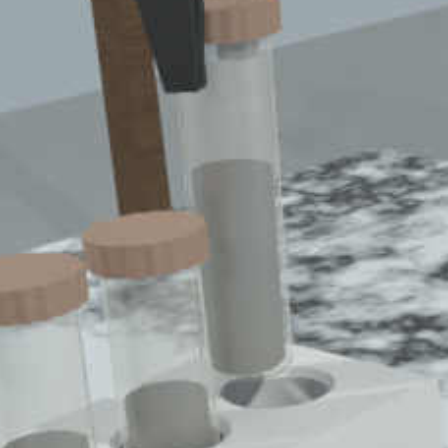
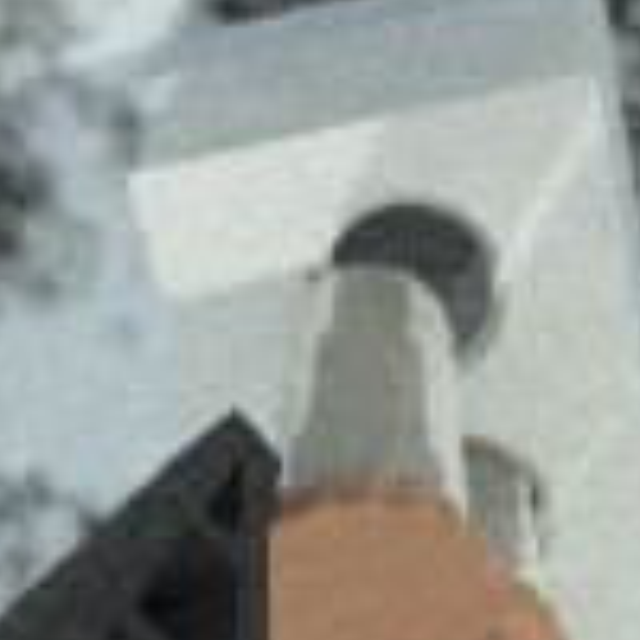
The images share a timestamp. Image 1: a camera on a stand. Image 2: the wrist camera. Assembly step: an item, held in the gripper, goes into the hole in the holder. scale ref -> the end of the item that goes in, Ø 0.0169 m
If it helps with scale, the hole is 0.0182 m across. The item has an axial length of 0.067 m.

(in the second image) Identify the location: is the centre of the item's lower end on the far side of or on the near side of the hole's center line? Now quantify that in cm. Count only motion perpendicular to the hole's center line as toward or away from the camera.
Far side, 0.41 cm
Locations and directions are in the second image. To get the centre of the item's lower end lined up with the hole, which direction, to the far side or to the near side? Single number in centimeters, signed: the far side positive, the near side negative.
-0.41
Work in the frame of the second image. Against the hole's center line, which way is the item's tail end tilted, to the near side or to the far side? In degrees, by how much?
Near side, 1°
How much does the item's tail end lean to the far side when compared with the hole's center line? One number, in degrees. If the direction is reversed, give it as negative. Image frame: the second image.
-1
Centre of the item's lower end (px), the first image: (247, 366)
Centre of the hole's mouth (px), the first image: (278, 387)
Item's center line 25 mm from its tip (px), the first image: (237, 236)
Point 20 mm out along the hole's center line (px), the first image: (266, 283)
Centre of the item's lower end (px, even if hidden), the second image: (369, 341)
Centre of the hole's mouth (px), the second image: (406, 294)
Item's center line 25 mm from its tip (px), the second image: (366, 426)
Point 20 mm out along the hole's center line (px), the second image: (402, 358)
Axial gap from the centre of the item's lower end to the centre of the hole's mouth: 0.42 cm
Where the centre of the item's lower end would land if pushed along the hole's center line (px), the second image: (370, 328)
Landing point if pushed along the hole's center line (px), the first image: (249, 387)
